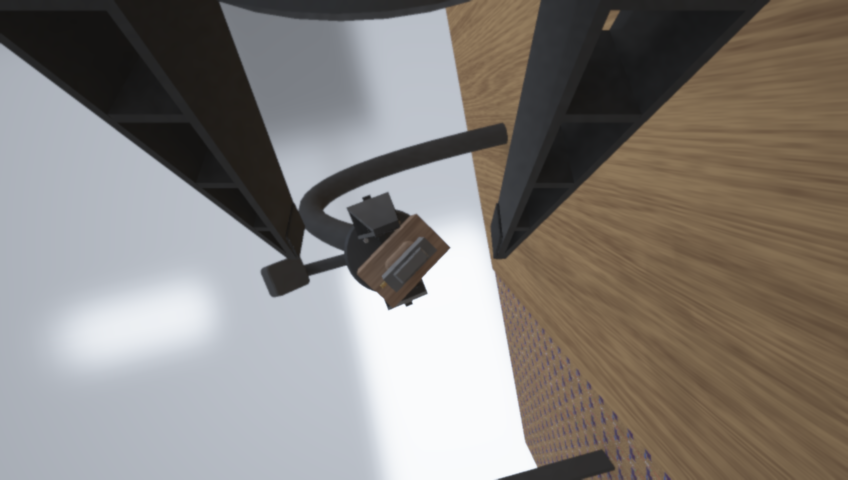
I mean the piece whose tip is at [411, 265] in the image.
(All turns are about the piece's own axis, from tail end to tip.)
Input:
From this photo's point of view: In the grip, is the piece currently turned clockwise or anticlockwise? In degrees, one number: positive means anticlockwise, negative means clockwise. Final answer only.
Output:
24
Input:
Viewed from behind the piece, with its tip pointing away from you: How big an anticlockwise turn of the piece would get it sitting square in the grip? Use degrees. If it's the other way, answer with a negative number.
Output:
24
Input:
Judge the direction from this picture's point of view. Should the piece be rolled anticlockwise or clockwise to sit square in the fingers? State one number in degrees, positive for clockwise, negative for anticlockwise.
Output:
24
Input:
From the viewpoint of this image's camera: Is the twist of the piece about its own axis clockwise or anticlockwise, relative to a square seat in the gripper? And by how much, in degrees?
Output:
Anticlockwise, 24 degrees
